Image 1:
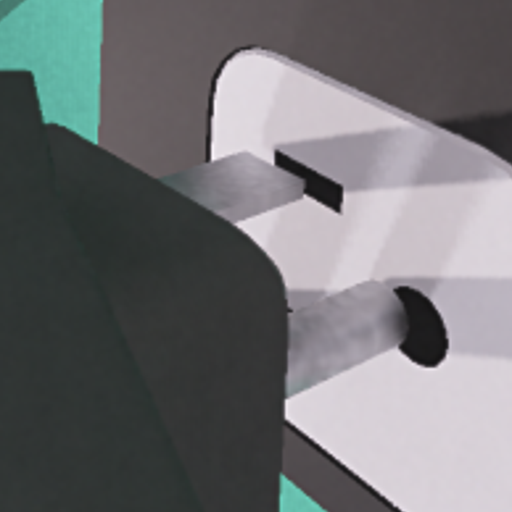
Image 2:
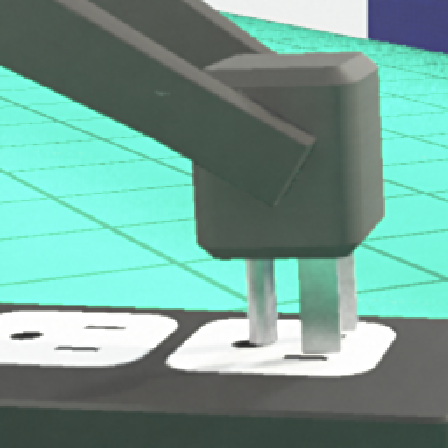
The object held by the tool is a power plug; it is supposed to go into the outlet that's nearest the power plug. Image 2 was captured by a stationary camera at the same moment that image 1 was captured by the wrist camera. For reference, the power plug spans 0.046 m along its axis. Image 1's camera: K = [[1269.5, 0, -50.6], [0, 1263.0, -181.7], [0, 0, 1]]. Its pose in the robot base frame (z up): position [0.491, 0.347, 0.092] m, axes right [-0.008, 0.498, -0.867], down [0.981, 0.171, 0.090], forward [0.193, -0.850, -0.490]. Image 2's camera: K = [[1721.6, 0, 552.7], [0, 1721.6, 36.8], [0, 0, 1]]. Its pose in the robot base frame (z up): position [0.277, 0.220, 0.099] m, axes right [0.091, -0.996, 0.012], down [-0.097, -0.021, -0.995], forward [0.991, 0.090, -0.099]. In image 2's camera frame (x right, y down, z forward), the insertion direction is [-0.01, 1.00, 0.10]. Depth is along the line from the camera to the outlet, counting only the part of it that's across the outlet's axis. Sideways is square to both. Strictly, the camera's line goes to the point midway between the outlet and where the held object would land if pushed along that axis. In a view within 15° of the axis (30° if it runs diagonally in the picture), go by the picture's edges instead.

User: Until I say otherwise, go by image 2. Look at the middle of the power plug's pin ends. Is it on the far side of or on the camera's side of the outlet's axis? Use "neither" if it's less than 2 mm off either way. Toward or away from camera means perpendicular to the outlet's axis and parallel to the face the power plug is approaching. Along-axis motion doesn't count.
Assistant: neither
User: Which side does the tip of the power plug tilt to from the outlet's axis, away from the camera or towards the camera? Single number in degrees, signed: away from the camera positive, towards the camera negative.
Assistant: -1
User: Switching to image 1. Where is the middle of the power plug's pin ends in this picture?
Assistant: [322, 274]
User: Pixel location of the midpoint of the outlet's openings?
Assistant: [352, 286]
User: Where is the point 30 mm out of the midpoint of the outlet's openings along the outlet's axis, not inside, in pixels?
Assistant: [18, 413]
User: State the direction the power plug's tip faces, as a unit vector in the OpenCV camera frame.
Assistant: [0.84, -0.10, 0.53]
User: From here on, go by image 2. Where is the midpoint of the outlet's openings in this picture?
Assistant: [284, 344]
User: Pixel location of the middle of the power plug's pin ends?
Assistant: [299, 342]
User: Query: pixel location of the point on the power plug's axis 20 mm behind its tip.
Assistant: [293, 220]
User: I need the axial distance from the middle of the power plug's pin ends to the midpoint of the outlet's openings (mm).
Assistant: 0.5
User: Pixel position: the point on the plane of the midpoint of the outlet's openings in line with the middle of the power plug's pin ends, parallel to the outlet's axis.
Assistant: [299, 345]
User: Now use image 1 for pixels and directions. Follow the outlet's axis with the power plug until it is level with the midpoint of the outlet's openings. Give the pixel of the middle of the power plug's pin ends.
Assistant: [327, 273]
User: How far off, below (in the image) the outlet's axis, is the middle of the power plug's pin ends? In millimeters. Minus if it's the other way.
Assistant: -1.5
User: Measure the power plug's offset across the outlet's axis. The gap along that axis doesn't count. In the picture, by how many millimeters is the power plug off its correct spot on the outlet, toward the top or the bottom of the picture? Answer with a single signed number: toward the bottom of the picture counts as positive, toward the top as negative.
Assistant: -1.5 mm
